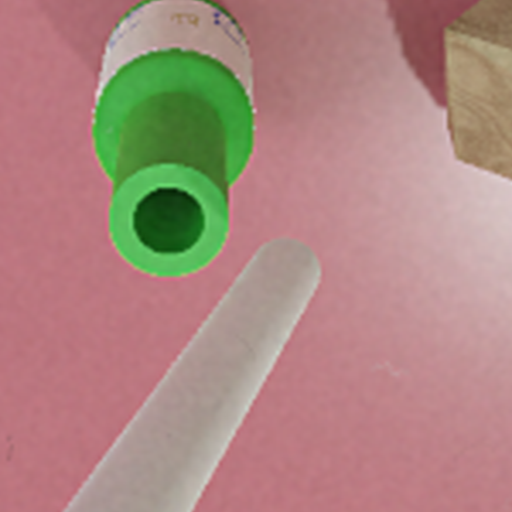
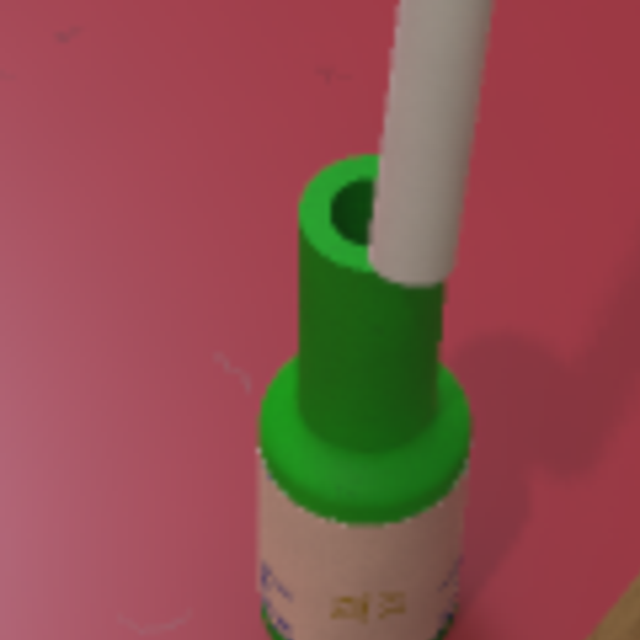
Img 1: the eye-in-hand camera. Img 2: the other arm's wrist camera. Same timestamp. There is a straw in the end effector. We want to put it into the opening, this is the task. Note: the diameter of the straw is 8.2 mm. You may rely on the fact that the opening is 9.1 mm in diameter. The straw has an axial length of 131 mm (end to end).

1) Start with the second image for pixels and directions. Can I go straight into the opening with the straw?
Not yet. Swing the straw's rear end 3° left and 13° to the near side, pivoting on its tip. Shift the straw 3.8 mm left and 13.9 mm to the far side. Then push it straight in.
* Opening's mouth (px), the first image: [168, 221]
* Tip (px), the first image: [285, 271]
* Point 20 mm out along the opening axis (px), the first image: [165, 282]
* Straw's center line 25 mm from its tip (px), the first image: [252, 323]
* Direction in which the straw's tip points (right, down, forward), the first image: [0.26, -0.19, 0.95]
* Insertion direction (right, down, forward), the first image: [0.07, -0.34, 0.94]
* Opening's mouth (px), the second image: [375, 212]
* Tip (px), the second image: [411, 258]
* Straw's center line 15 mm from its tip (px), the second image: [429, 129]
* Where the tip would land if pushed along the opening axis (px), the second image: [407, 325]
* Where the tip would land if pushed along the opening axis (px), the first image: [282, 240]
